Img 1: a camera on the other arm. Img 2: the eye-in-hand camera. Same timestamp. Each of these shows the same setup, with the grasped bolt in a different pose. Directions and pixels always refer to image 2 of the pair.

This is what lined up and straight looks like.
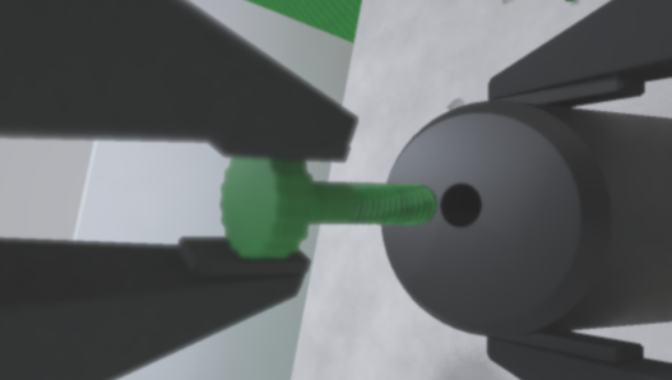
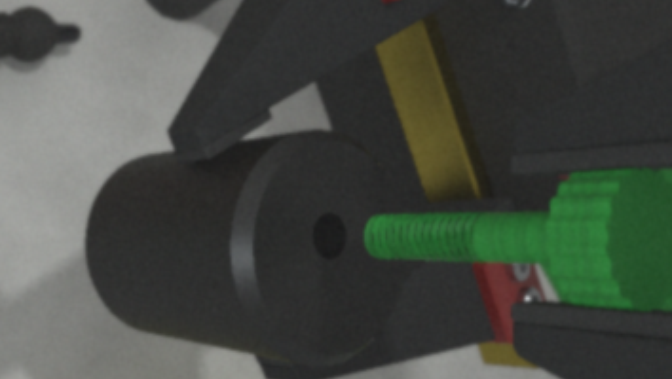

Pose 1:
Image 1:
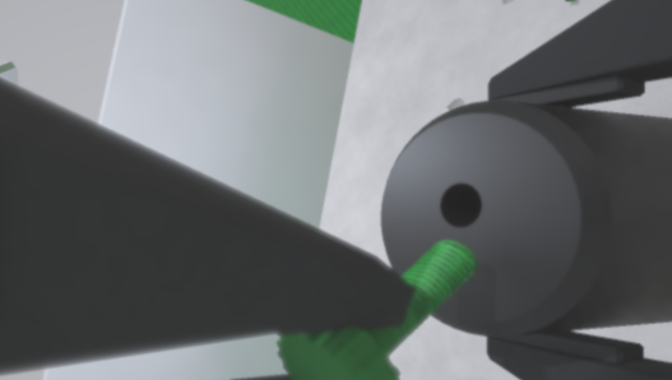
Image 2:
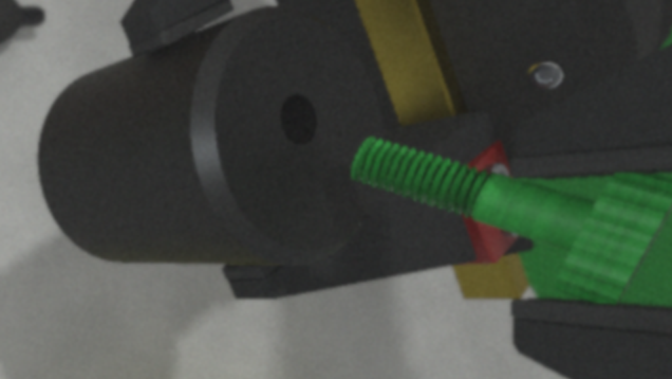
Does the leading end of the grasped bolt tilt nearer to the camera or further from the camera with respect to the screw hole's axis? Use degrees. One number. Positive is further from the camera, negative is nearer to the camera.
-16.1
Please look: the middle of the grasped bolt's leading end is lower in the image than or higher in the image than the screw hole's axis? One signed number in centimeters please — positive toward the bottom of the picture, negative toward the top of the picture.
0.62
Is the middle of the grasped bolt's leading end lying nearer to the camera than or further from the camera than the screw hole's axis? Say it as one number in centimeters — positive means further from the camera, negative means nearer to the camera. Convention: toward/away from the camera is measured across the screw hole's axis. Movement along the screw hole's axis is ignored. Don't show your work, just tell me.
0.50

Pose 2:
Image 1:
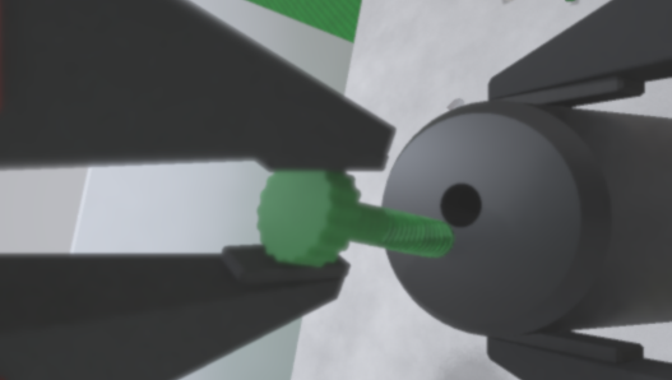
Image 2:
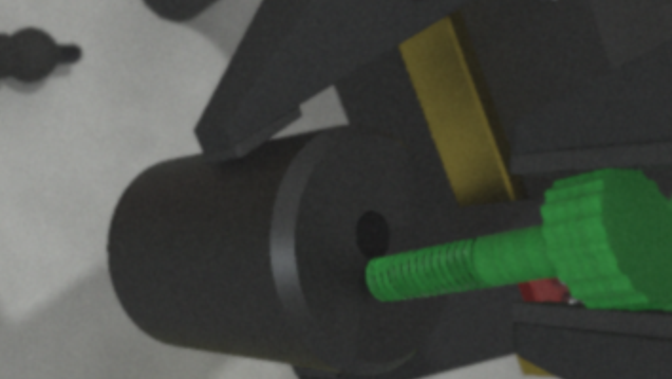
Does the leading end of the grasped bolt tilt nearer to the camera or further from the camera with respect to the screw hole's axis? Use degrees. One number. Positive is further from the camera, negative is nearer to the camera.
-0.4
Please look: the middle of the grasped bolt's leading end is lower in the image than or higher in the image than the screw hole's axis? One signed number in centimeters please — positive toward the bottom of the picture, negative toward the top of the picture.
0.60
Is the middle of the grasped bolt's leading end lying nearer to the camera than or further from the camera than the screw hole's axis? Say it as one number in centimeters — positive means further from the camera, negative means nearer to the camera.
-0.03
